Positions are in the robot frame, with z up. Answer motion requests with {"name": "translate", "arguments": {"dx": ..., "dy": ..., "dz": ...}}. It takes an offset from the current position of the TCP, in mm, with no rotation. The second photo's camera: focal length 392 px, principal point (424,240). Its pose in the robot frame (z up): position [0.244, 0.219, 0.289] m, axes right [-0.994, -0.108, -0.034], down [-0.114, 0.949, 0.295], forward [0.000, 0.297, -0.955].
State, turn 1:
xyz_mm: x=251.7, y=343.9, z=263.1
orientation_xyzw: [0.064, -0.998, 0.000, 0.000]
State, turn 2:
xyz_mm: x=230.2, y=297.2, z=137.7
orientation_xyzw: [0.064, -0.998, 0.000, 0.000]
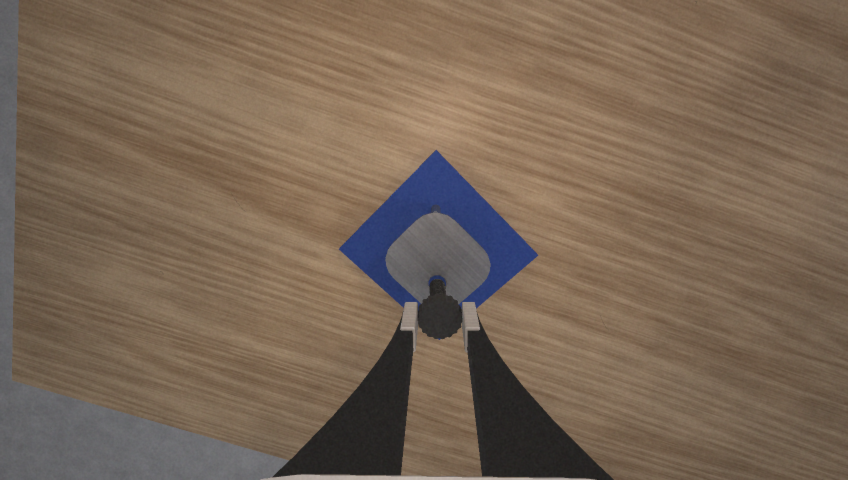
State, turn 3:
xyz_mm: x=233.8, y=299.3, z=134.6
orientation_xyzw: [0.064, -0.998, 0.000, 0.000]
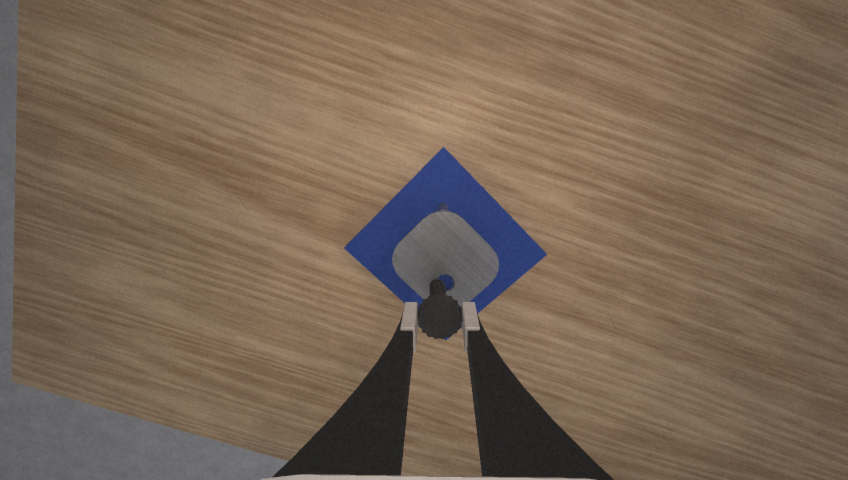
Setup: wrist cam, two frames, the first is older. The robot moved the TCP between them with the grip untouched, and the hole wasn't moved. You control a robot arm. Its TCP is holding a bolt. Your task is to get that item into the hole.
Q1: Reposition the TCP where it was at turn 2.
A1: {"name": "translate", "arguments": {"dx": -3.6, "dy": -2.1, "dz": 3.1}}
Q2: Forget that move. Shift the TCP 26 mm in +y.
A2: {"name": "translate", "arguments": {"dx": 0.0, "dy": 26.0, "dz": 0.0}}
